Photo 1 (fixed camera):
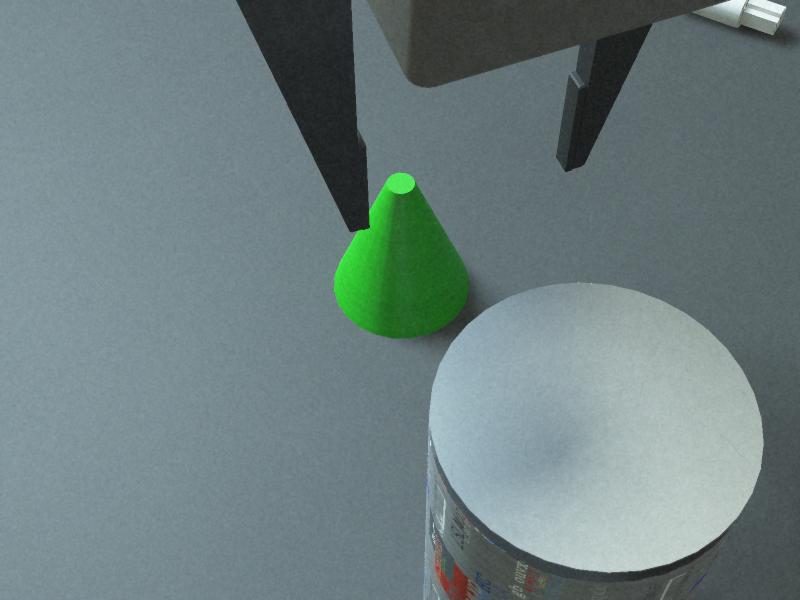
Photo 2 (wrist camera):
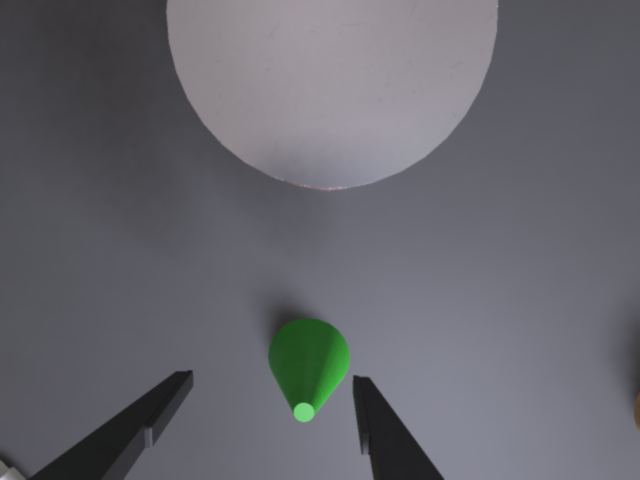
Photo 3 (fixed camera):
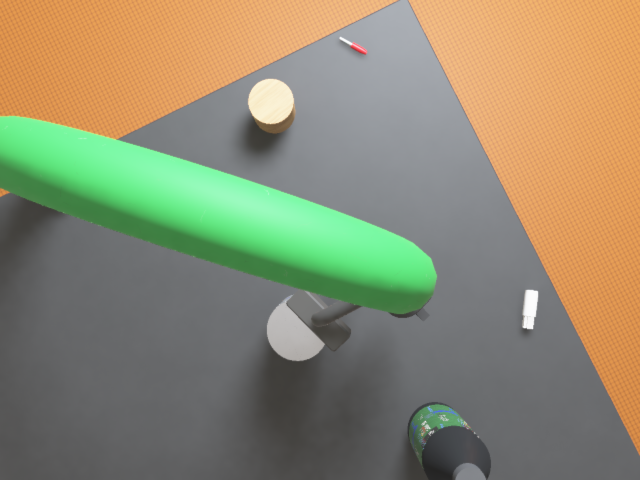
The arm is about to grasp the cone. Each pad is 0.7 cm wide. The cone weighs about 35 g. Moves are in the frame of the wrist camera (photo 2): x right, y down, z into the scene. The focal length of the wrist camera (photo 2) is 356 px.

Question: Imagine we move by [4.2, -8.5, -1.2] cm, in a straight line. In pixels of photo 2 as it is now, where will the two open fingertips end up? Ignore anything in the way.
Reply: [300, 151] and [474, 156]

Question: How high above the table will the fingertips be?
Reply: 6.8 cm

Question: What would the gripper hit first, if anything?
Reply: The can
